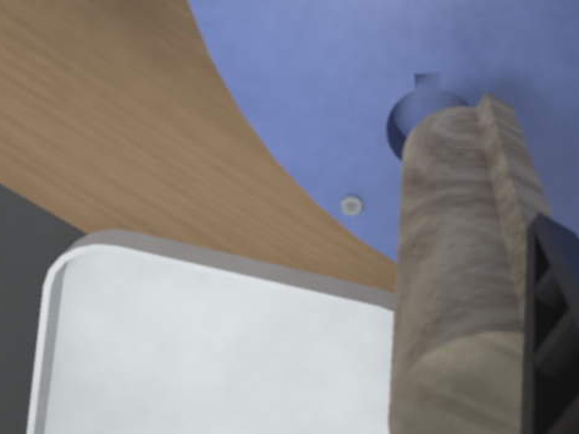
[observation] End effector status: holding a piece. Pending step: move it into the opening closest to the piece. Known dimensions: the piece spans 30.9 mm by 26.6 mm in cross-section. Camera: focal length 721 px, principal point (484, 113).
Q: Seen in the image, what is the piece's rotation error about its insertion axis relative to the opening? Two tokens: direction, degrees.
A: clockwise 36
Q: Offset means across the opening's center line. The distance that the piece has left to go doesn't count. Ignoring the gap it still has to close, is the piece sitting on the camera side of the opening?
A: Yes
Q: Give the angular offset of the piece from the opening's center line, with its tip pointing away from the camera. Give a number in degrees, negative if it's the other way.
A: -1
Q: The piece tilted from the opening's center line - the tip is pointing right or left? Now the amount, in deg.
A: Left, 3 deg
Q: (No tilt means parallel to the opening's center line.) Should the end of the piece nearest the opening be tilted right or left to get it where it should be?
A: right
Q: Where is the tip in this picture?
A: (459, 159)
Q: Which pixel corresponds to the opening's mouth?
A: (432, 131)
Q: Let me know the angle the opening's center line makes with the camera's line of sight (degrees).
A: 21 deg
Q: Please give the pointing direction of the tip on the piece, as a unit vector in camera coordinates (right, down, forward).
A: [-0.08, -0.34, 0.94]
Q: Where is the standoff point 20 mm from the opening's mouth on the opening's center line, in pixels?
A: (429, 157)
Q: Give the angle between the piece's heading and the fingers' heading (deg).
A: 5 deg
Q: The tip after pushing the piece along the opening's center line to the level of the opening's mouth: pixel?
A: (459, 101)
